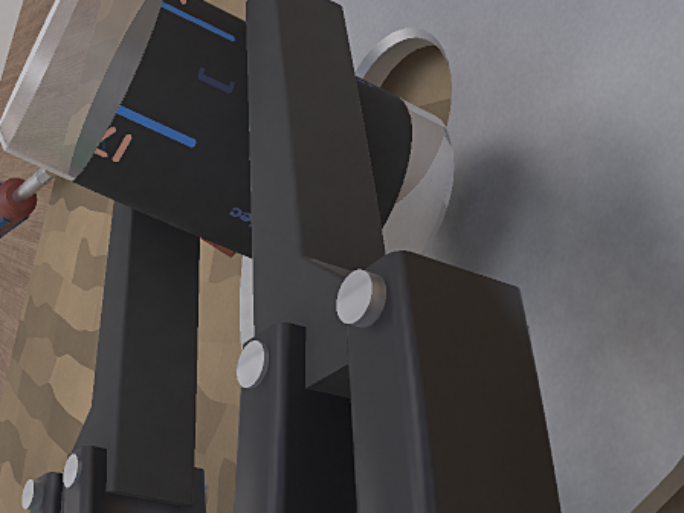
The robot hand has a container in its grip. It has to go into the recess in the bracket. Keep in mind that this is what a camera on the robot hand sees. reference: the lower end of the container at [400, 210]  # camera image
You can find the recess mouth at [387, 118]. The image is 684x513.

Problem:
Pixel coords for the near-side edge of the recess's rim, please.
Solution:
[440, 130]

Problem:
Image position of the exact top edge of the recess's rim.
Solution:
[412, 35]

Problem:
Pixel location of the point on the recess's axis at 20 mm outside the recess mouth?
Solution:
[297, 87]

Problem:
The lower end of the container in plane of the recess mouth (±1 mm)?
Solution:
no

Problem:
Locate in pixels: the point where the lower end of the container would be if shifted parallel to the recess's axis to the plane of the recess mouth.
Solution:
[448, 222]

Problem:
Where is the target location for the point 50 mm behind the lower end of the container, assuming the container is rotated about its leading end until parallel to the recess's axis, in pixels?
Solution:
[95, 124]

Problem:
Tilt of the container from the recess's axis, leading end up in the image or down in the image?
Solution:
down

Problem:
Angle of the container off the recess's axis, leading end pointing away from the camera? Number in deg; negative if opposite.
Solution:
-10

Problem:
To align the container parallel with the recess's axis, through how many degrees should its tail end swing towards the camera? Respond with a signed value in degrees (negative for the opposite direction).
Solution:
10

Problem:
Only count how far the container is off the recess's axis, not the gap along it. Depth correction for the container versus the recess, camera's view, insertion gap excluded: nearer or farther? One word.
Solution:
farther

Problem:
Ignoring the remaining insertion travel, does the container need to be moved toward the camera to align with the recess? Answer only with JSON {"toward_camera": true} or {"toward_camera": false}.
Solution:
{"toward_camera": false}

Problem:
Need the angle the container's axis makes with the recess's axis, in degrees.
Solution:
13 deg
